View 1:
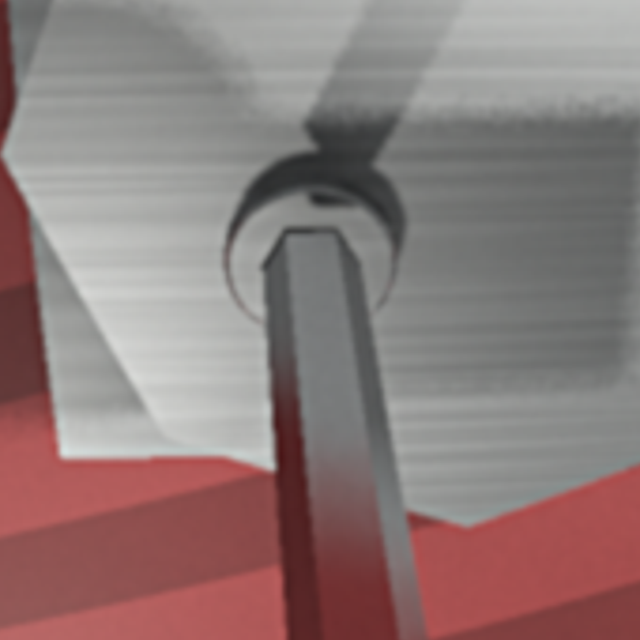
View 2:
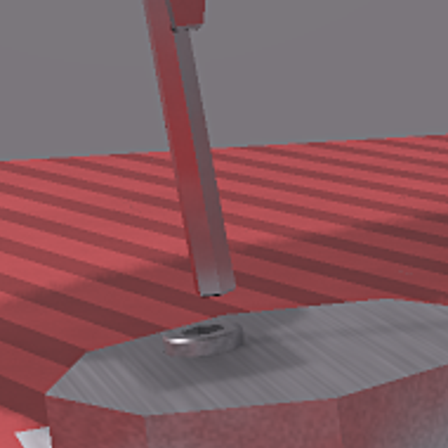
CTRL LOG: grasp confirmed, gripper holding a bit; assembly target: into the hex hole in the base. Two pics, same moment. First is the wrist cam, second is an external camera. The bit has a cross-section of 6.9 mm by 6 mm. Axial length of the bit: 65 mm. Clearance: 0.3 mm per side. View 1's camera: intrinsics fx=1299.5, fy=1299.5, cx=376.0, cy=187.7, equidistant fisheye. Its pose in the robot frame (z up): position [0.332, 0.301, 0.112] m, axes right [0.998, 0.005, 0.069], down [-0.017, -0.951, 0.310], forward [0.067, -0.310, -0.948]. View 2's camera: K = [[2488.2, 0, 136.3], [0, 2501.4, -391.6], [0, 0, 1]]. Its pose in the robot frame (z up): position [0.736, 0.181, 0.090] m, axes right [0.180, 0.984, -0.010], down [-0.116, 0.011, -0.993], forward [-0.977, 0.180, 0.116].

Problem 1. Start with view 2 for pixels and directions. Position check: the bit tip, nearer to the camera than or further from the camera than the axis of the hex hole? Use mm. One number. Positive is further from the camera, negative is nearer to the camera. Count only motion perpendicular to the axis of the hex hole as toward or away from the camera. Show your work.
View 2: tip at [216, 292], hex hole at [202, 330]
View 1: tip at [311, 266], hex hole at [311, 267]
Let g be the gap along the axis, d the offset away from view 2's camera, and s the offset to the right in view 2
s ≈ 3.0 mm
In view 2 it looks 5.5 mm out along the axis: 0.98 g + 0.19 d = 5.5
In view 1 it looks 0.0 mm across the axis (right is positive): -0.98 d + 0.22 s = 0.0
Solving: g = 5.5 mm, d = 0.7 mm
Answer: 0.7
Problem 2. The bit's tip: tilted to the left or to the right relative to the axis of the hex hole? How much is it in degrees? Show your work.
Tip at [216, 292]
30 mm back along its center line: [182, 106]
If it were straight, that would be at [190, 104]
The difference has a component of 8.3 px to the left
At about 6.18 px/mm, that's 8.3 / 6.18 = 1.3 mm
Its rear end leans asin(1.3 / 30) = 2° that way, so its tip points to the right
Answer: Right, 2°
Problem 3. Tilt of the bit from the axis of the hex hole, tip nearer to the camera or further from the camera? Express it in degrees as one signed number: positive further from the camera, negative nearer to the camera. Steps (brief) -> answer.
If it were straight, the bit would be seen about 80° from end-on
It's seen about 77° from end-on
Its rear end leans 80 - 77 = 3° nearer to the camera, so its tip points further from the camera
Answer: 3
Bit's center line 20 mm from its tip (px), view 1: [333, 450]
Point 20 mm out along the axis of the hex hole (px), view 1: [318, 424]
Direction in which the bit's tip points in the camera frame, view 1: [-0.10, -0.48, 0.87]
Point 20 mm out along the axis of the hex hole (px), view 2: [185, 204]
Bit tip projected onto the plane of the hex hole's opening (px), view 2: [220, 326]
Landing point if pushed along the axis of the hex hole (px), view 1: [309, 230]
